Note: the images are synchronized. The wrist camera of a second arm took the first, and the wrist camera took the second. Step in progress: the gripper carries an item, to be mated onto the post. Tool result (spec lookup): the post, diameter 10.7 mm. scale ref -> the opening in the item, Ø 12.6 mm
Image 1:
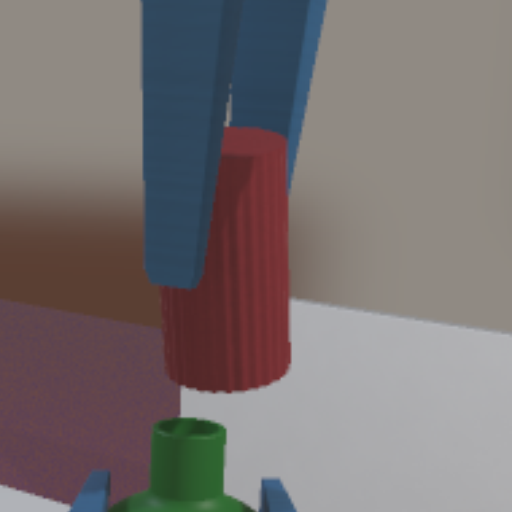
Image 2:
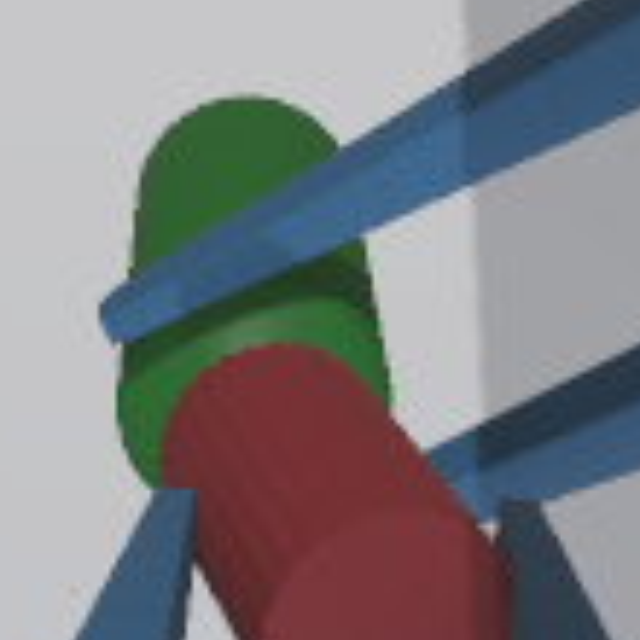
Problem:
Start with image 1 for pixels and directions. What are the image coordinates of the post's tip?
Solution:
(189, 427)

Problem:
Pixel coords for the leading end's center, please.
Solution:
(227, 365)

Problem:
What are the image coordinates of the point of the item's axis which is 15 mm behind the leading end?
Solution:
(223, 263)

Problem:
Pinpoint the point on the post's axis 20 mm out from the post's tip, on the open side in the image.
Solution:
(196, 288)

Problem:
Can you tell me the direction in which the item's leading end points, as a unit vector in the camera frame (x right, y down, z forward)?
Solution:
[0.05, 0.92, 0.39]

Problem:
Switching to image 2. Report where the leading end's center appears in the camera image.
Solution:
(270, 452)

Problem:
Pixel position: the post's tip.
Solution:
(257, 472)

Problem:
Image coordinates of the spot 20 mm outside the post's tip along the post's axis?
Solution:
(262, 581)

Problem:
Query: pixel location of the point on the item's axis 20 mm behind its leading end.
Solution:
(344, 563)

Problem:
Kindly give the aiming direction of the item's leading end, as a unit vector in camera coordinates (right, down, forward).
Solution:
[-0.28, -0.26, 0.92]

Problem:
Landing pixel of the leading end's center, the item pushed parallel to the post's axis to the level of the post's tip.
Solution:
(268, 403)

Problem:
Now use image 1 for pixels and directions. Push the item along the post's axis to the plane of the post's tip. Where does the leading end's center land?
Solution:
(223, 434)

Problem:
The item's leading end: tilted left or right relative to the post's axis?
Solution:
right

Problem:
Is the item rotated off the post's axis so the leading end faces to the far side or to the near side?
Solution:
far side

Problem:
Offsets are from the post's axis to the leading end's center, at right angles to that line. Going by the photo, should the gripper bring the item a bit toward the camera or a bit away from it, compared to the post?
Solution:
A bit away from the camera, 3.0 mm.

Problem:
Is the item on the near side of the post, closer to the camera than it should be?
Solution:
Yes

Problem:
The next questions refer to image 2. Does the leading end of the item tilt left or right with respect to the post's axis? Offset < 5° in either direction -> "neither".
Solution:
left

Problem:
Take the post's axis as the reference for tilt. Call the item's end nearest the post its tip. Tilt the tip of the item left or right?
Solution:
Right
